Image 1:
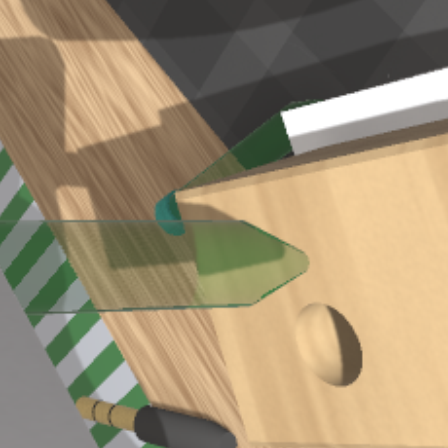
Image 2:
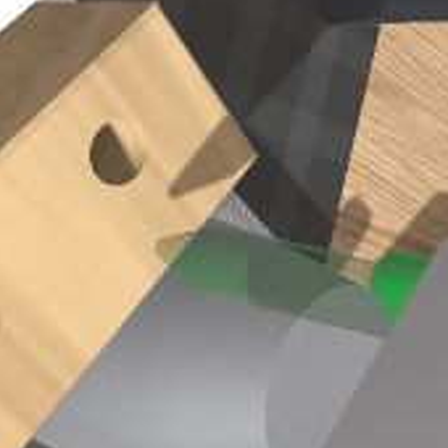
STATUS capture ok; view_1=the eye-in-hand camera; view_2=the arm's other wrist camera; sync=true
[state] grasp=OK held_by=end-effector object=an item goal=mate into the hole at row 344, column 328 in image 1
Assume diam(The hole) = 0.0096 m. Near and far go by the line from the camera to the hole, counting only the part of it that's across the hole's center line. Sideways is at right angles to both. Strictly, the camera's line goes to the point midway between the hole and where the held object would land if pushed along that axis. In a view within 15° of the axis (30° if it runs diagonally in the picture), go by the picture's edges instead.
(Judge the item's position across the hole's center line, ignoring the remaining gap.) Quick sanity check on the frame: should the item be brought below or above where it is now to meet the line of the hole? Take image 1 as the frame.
Below

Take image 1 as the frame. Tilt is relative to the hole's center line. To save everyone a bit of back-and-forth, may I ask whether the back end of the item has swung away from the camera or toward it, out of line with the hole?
Away

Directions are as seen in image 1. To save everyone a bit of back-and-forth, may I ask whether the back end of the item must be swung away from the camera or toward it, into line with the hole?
Toward

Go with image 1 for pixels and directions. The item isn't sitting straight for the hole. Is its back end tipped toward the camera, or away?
Away

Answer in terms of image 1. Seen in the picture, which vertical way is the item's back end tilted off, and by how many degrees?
Up, 15°

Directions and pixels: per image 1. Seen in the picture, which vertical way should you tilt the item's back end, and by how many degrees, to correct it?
Down, 15°

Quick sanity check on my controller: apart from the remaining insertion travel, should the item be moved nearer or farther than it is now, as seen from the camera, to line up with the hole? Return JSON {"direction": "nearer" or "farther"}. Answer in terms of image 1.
{"direction": "farther"}

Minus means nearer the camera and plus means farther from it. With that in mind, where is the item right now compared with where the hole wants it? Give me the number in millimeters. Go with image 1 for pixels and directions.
-9.2 mm
